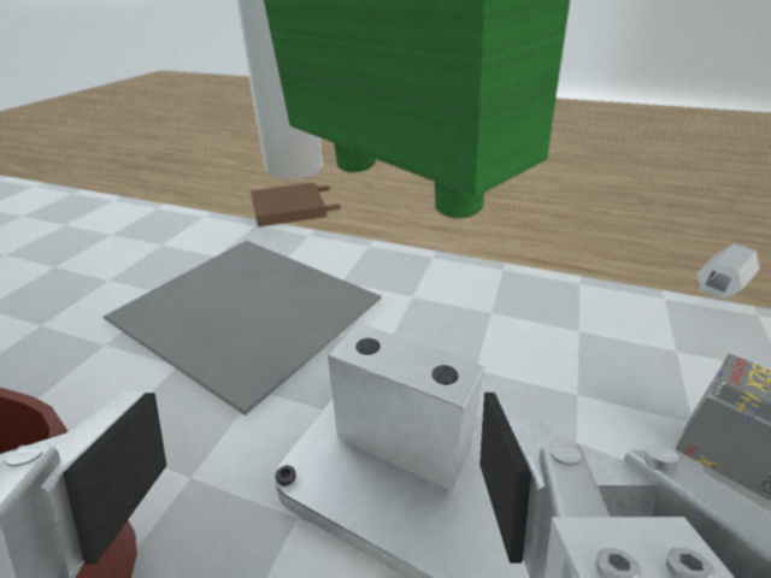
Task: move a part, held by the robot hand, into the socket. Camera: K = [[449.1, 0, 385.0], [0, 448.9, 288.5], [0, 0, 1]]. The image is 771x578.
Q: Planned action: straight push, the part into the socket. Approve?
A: Not yet. Tilt the part's upper end 4 degrees right and 2 degrees farther from the camera, pivoting on its tip. Twist it 22 degrees counterclockwise, as seen from its upper end. Move the part 1.3 mm right and 25.2 mm farther from the camera. Then slide it straight in.
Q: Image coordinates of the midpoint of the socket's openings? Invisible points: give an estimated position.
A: (405, 360)
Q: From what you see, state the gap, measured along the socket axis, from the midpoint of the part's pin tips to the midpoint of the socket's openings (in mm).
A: 68.3 mm
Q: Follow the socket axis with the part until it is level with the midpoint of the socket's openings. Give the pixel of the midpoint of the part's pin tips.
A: (399, 427)
